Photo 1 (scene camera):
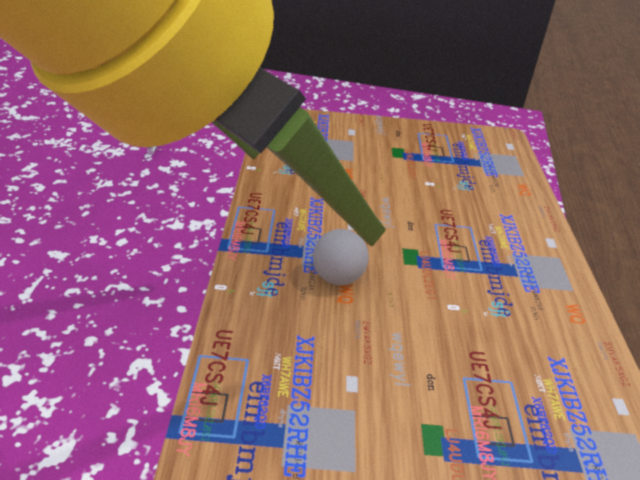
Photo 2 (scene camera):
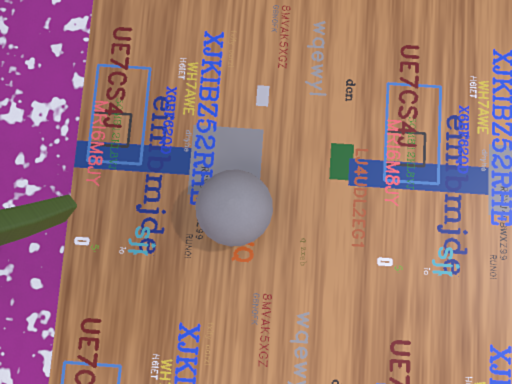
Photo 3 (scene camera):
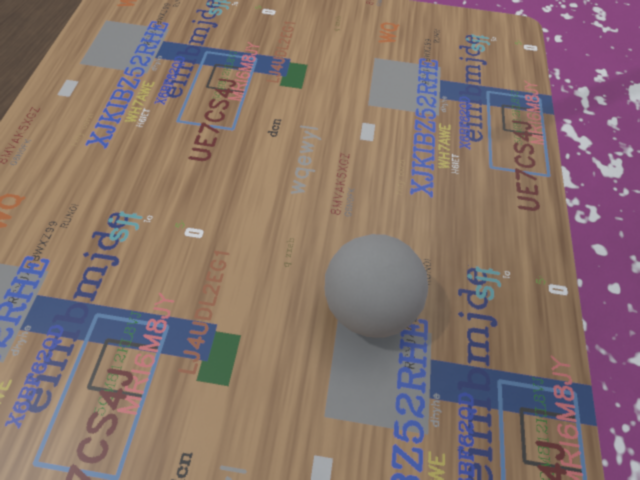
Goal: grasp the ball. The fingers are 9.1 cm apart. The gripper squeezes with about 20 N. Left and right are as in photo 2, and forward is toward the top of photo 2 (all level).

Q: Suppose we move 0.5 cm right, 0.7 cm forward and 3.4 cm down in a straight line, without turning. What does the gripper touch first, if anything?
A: Nothing
